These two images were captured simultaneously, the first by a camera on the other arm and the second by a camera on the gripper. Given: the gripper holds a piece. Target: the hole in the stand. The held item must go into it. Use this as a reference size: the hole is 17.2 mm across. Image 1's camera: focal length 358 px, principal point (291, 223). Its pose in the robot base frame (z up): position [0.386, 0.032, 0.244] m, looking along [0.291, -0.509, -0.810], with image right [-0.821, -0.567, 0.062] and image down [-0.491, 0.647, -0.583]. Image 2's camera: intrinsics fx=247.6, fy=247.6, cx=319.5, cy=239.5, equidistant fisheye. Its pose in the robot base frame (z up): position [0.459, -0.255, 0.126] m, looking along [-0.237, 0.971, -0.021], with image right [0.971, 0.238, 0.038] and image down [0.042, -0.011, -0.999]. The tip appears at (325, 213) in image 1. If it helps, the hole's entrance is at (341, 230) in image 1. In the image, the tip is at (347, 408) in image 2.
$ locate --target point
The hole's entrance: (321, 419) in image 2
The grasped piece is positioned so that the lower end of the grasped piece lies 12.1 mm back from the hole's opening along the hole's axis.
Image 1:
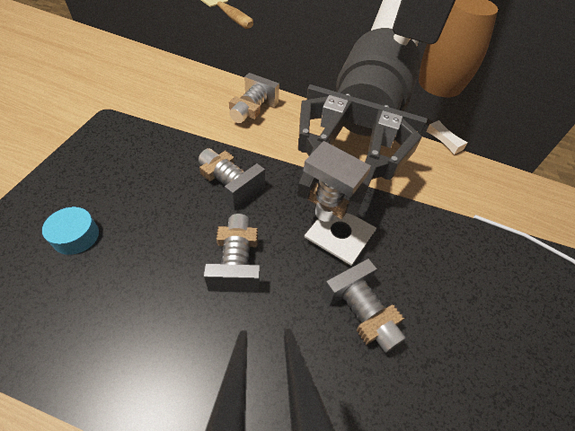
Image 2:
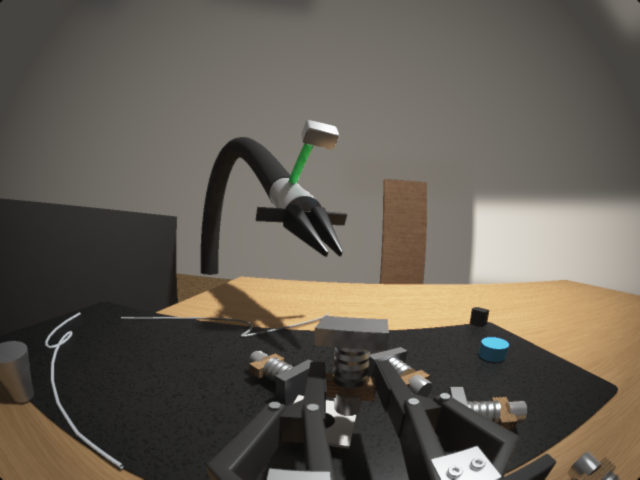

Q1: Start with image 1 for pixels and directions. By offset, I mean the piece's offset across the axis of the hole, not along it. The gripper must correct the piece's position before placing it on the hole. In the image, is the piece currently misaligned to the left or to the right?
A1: To the left
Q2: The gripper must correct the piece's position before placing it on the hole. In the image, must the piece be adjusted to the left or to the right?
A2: To the right
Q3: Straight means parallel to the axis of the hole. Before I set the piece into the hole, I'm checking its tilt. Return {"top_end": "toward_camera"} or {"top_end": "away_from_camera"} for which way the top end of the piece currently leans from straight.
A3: {"top_end": "toward_camera"}
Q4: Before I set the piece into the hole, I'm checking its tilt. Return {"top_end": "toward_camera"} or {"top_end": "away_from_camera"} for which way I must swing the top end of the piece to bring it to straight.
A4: {"top_end": "away_from_camera"}
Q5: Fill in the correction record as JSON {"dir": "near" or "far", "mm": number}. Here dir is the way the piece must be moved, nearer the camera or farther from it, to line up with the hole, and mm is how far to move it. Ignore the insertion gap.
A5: {"dir": "near", "mm": 3.3}
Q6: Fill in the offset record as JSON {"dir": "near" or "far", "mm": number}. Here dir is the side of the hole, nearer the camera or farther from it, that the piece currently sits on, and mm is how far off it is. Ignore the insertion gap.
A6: {"dir": "far", "mm": 3.3}
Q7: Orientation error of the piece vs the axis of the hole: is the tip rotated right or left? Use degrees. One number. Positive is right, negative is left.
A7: -0.7
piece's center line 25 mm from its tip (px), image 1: (330, 193)
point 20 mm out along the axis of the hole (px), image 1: (345, 215)
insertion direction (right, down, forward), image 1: [-0.06, 0.58, 0.81]
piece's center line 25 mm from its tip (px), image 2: (350, 374)
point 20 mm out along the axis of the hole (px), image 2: (322, 396)
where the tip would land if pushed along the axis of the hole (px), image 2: (346, 421)
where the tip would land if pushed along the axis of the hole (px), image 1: (323, 222)
